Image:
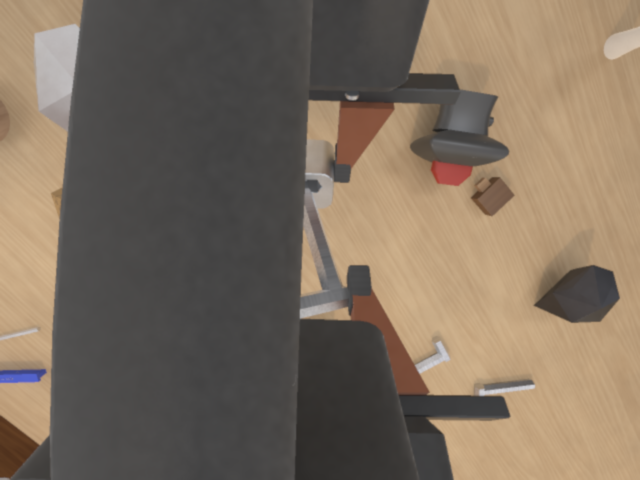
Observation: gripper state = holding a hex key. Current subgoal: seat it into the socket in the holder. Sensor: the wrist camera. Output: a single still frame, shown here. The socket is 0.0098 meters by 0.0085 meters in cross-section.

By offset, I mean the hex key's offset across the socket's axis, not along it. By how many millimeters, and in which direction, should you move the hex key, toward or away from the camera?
2.3 mm toward the camera
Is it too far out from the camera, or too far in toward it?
Too far out from the camera, 2.3 mm.
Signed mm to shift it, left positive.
-4.3 mm
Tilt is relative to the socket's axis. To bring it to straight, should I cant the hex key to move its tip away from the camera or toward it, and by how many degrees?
Tip away from the camera, 7°
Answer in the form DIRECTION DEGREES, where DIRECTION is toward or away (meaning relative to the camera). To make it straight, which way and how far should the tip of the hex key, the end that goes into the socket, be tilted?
away 7
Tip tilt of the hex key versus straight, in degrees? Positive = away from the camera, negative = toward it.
-7°
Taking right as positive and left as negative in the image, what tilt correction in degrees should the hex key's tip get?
19°
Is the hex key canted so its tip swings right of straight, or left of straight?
Left
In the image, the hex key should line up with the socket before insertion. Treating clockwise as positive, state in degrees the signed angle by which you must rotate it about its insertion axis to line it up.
-9°
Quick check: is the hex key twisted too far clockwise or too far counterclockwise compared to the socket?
clockwise
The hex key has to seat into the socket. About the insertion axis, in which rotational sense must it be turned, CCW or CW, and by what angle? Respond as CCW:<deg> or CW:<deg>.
CCW:9
